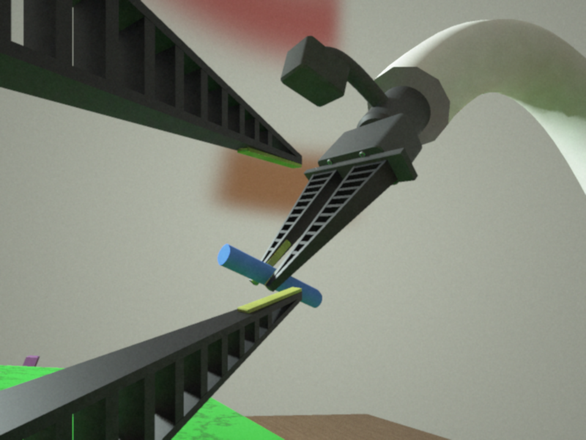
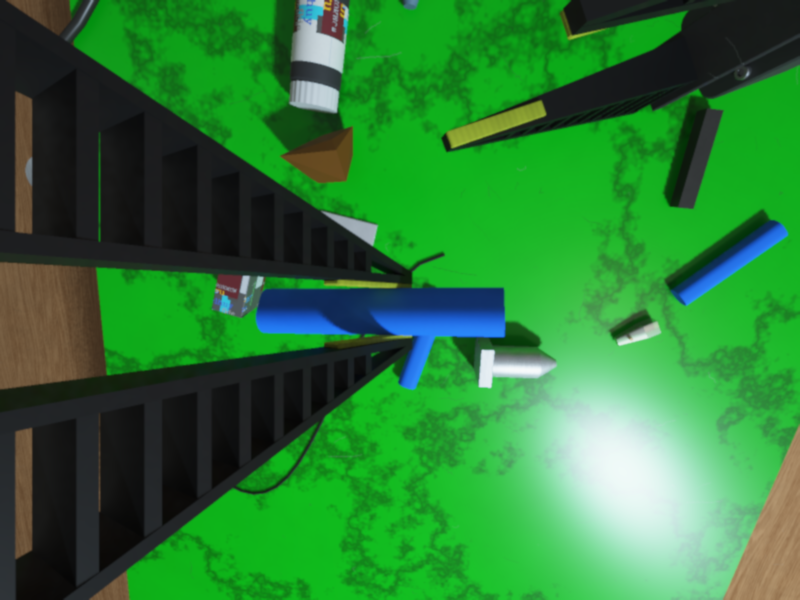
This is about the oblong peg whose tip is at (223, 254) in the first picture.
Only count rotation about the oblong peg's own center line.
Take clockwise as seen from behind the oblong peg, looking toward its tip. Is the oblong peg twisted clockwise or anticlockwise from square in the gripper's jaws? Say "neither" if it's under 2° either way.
Anticlockwise
